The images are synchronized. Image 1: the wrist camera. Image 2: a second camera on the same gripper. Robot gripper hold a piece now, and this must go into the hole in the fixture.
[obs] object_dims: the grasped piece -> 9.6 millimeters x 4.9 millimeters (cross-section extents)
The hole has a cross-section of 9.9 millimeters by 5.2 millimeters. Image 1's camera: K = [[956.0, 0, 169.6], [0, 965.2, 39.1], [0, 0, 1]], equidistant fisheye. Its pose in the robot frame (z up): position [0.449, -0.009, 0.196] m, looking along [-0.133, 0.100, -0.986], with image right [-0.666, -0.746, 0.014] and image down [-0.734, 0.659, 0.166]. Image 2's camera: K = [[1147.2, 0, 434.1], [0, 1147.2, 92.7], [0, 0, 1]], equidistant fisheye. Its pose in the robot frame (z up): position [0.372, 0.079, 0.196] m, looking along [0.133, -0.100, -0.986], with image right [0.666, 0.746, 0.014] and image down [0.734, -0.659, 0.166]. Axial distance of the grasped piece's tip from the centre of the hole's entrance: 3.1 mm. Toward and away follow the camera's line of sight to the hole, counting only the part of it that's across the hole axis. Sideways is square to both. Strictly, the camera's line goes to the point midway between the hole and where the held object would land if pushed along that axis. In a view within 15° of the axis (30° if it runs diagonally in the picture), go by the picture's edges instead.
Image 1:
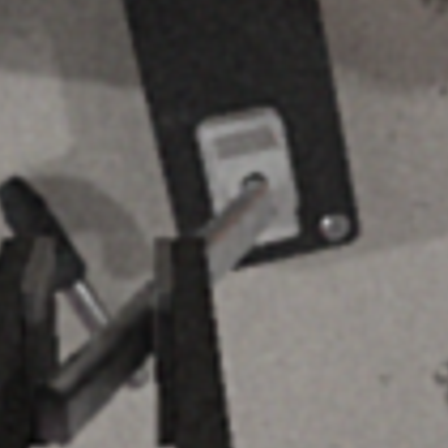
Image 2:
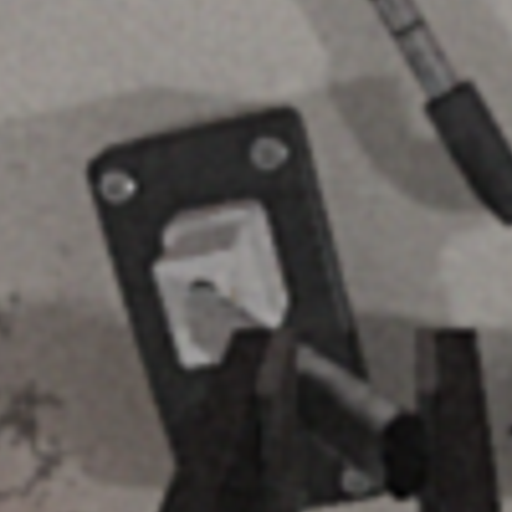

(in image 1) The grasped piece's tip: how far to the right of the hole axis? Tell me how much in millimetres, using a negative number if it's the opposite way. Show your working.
Tip at (259, 204), hole at (257, 198)
Gap along the axis ≈ 3.1 mm
Pushed straight in, it lands at (257, 198)
Its miss has a component of 0.2 px to the left
Scale that way ≈ 5.59 px/mm
Offset = 0.2 / 5.59 = 0.0 mm
Answer: 0.0
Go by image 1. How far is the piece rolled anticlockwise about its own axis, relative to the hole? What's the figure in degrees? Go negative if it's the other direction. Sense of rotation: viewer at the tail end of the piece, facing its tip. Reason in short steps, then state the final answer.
Across its tip, its midline runs from (246, 202) to (272, 206)
Matched to the hole, that would run from (246, 204) to (271, 204)
So it's rolled about 12° clockwise
Answer: -12
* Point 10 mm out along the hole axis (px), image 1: (263, 218)
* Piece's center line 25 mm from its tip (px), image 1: (197, 269)
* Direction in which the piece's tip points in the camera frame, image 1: [0.46, -0.26, 0.85]
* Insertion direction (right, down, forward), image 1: [-0.01, -0.17, 0.99]
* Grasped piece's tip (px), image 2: (202, 317)
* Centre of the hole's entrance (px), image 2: (206, 309)
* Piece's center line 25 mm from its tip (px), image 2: (260, 358)
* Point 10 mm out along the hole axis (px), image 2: (194, 333)
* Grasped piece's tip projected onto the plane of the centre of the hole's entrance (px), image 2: (206, 310)
